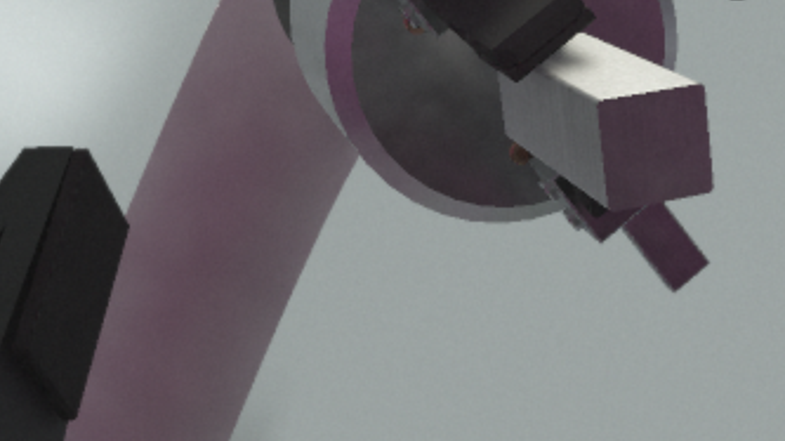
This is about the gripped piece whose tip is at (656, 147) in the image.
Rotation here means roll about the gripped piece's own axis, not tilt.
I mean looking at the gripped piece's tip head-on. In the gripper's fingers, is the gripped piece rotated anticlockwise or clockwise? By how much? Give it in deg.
30.6° clockwise
